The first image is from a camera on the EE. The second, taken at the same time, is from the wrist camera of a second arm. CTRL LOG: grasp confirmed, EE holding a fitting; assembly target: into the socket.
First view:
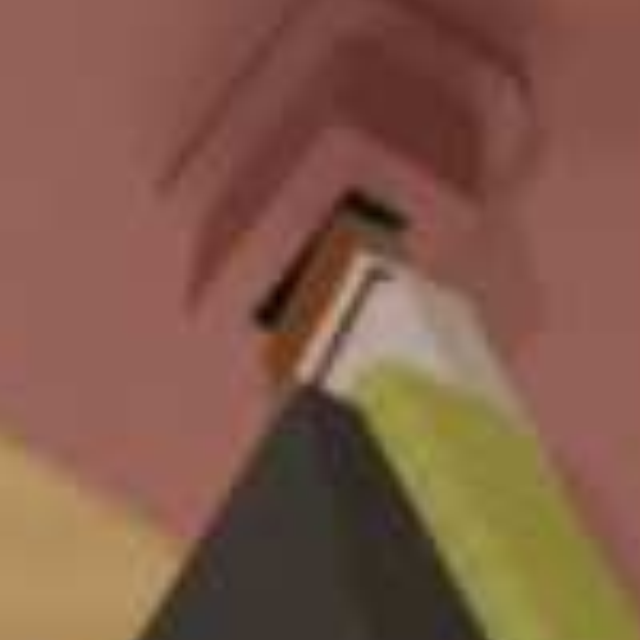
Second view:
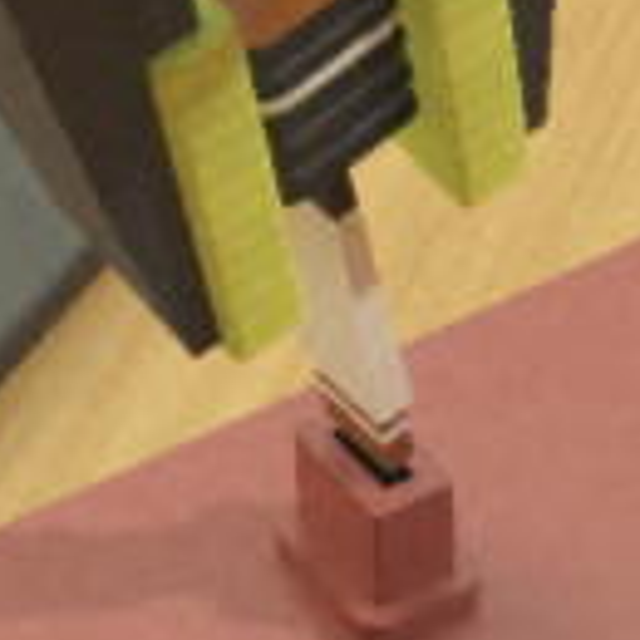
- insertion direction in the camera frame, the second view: [-0.02, 0.73, 0.68]
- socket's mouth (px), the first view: (328, 270)
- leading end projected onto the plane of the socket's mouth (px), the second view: (371, 452)
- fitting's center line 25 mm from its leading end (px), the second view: (329, 254)
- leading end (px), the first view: (323, 292)
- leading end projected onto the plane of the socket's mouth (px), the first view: (325, 274)
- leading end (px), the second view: (370, 436)

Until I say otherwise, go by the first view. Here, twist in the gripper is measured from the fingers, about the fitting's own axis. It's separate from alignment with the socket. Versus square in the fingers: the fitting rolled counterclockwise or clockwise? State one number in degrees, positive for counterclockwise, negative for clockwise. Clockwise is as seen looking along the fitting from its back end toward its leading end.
4
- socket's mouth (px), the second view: (372, 453)
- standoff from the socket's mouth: 2 mm

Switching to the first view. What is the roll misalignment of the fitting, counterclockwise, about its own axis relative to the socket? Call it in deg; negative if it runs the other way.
7

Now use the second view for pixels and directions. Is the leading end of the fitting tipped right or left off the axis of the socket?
right
